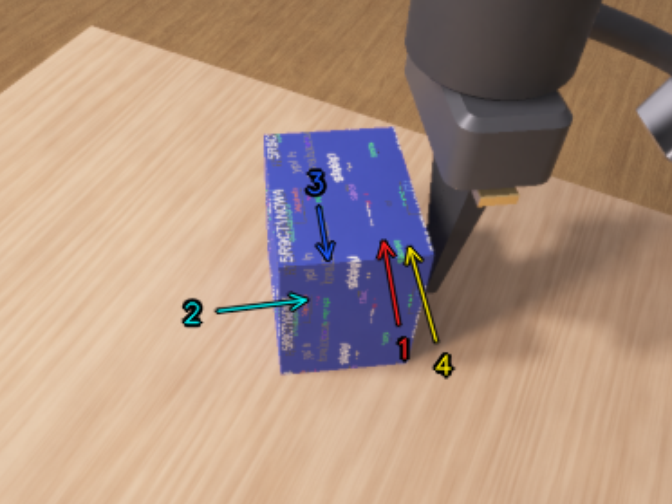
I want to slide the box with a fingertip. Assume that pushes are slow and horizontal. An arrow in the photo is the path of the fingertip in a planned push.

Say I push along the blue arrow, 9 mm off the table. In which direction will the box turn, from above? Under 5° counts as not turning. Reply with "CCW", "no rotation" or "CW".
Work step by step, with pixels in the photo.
The push goes from (318, 207) to (327, 258).
In the photo, it goes mostly down.
The center of mass is at (337, 251). Projected to the push's height, it's at (333, 293).
The push's line passes through the center of mass.
Pushing down, through the center of mass, slides it with almost no turn.
Answer: no rotation
